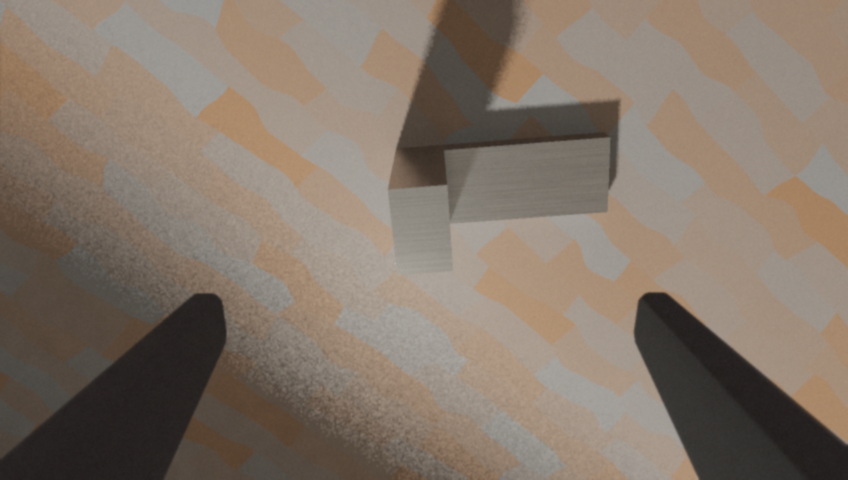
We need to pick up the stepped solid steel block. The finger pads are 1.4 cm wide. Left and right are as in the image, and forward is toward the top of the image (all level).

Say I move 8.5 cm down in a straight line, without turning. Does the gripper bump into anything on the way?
No.
